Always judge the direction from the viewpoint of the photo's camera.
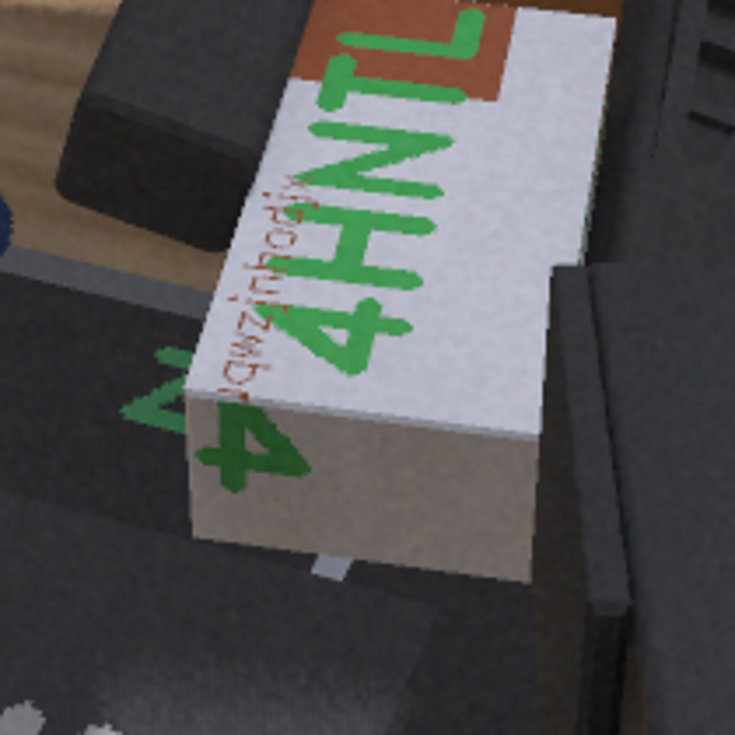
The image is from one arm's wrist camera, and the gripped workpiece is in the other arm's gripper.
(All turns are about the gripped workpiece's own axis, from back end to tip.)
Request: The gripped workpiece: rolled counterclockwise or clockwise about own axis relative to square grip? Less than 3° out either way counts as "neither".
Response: Counterclockwise

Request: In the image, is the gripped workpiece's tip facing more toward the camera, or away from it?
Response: Toward

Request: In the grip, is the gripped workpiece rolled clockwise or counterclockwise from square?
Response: Counterclockwise
